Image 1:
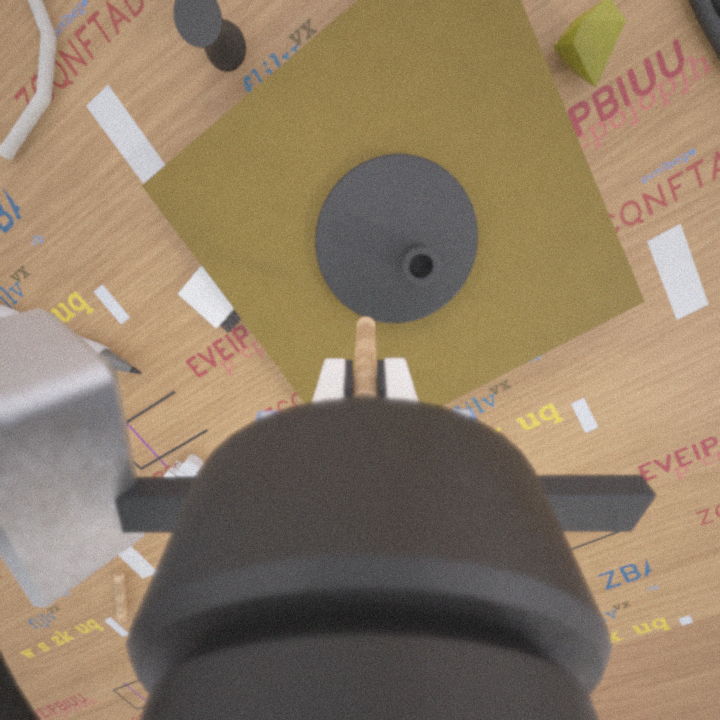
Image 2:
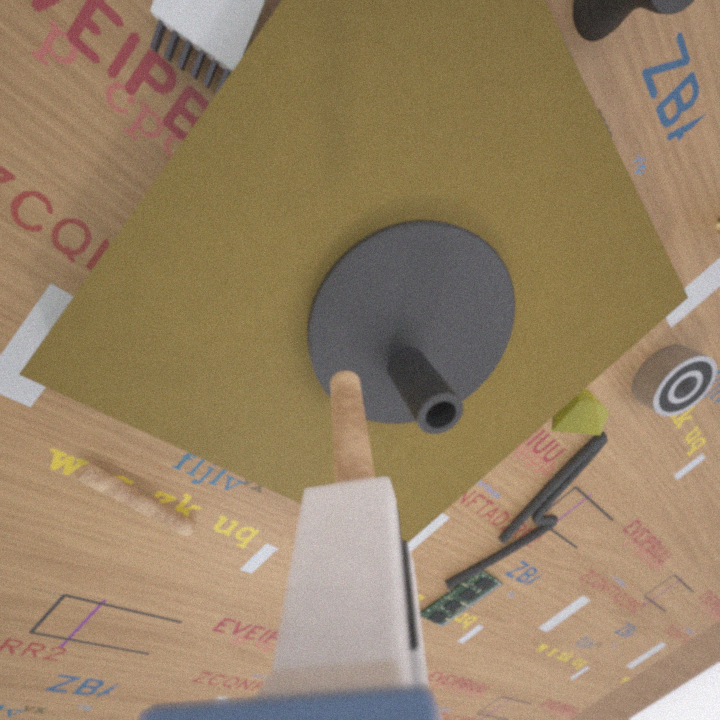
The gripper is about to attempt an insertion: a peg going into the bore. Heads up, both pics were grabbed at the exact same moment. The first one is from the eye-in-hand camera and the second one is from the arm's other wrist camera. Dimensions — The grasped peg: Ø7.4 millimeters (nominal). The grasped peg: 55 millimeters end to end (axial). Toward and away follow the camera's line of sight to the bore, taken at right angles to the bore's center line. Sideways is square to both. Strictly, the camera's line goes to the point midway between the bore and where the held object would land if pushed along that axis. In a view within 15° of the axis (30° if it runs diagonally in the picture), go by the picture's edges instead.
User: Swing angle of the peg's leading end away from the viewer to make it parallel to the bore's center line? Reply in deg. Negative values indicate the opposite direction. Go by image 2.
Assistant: +1
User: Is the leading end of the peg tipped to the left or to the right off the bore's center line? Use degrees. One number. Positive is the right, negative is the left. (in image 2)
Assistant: +9
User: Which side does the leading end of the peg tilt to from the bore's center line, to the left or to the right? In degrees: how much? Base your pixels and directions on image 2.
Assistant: 9° right
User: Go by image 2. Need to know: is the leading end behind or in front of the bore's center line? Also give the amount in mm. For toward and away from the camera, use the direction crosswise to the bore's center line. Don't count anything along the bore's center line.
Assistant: 26.4 mm in front
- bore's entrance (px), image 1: [421, 266]
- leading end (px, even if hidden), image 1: [365, 324]
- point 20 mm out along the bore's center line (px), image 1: [425, 273]
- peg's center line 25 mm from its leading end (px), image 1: [365, 352]
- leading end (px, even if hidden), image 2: [344, 381]
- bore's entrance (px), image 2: [441, 415]
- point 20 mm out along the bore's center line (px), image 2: [474, 462]
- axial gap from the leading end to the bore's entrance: 0.6 mm
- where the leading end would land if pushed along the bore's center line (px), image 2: [344, 380]
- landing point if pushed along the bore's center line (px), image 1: [365, 324]
